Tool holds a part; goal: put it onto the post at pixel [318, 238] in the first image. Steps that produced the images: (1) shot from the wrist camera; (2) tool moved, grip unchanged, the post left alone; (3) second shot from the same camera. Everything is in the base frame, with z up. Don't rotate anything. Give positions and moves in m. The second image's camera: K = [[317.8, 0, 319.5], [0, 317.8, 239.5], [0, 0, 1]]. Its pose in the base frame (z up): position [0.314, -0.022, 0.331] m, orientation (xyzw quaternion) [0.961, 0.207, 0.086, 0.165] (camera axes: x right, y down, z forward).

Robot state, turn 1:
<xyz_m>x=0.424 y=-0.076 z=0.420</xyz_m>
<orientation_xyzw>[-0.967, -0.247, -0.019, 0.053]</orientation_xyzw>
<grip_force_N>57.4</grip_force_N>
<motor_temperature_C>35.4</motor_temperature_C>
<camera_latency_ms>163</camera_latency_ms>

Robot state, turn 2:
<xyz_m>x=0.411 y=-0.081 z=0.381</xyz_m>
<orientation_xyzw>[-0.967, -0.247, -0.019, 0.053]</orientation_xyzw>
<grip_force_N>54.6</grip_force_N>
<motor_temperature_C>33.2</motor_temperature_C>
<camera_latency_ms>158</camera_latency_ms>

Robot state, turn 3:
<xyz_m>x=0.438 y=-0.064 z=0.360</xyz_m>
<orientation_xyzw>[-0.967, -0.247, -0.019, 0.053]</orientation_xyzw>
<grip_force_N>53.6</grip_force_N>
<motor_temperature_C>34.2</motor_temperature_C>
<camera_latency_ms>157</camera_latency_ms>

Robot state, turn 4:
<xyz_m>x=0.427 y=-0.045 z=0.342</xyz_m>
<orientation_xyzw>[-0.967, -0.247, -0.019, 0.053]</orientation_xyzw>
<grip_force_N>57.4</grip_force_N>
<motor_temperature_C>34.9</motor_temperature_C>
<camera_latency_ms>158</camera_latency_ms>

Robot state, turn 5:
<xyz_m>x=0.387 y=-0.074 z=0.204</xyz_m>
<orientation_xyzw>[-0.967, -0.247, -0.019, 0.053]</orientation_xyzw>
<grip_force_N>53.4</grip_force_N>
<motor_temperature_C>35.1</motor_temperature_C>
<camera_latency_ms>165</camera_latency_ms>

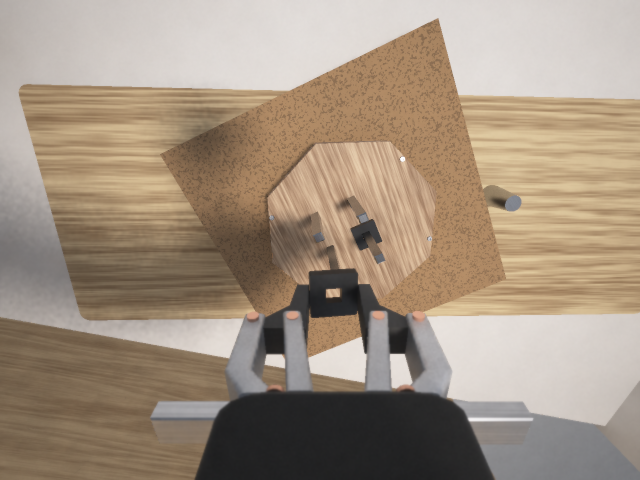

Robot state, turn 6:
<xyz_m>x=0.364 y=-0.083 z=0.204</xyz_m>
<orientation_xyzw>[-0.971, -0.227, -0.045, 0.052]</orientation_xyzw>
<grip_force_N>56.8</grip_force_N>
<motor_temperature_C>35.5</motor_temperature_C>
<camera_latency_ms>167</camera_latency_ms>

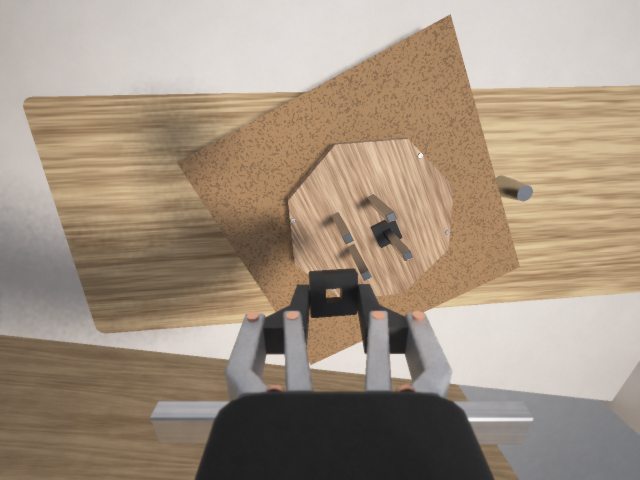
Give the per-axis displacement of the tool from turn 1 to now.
x=-0.060 y=-0.007 z=-0.216
